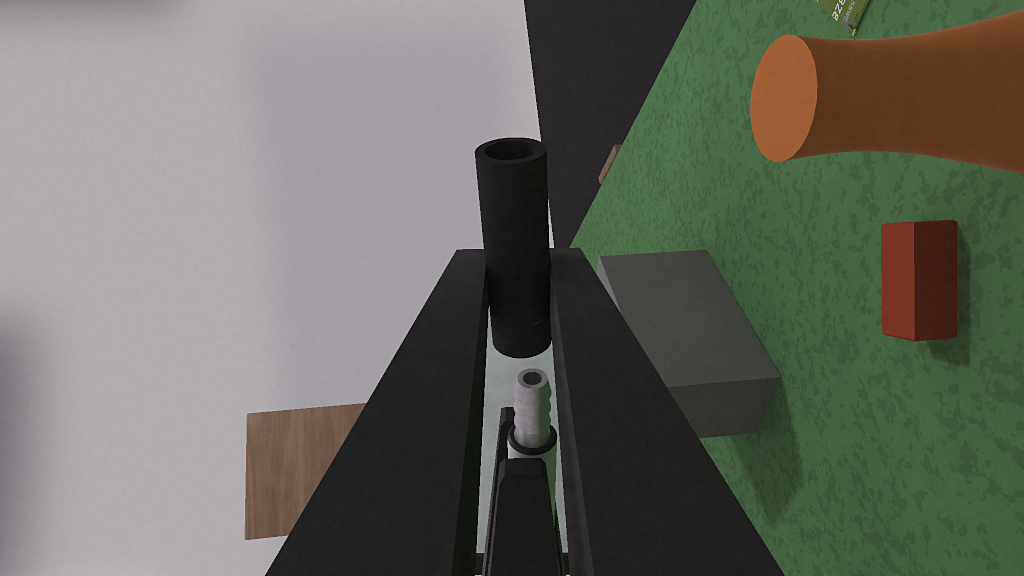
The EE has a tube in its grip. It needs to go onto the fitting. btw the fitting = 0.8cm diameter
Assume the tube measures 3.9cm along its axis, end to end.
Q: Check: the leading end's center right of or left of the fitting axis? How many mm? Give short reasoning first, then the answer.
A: Leading end at (522, 340), fitting at (532, 378)
Gap along the axis ≈ 10.7 mm
Pushed straight on, it lands at (522, 381)
Its miss has a component of 9.9 px left
Scale that way ≈ 4.88 px/mm
Offset = 9.9 / 4.88 = 2.0 mm
So: left, 2.0 mm
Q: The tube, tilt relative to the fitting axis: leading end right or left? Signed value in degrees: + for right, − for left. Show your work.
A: Leading end at (522, 340)
30 mm back along its center line: (513, 200)
If it were straight, that would be at (520, 199)
The difference has a component of 7.3 px left
At about 5.95 px/mm, that's 7.3 / 5.95 = 1.2 mm
Its back end leans asin(1.2 / 30) = 2° that way, so its leading end points right
So: +2
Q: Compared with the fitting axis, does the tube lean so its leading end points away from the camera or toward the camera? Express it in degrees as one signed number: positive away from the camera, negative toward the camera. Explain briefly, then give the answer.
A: If it were straight, the tube would be seen about 52° from end-on
It's seen about 52° from end-on
Its back end leans 52 - 52 = 0°
So: 0
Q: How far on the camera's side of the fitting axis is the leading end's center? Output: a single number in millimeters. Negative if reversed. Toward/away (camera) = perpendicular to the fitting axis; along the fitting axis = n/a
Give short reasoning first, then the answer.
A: Leading end at (522, 340), fitting at (532, 378)
Gap along the axis ≈ 10.7 mm
Pushed straight on, it lands at (522, 381)
Its miss has a component of 3.4 px toward the camera
Scale that way ≈ 3.3 px/mm
Offset = 3.4 / 3.3 = 1.0 mm
So: +1.0
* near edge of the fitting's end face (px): (532, 388)
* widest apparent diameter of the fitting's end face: 30 px
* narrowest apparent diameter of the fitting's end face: 20 px
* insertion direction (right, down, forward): [0.02, 0.83, 0.55]
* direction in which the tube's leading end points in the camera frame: [0.06, 0.83, 0.55]
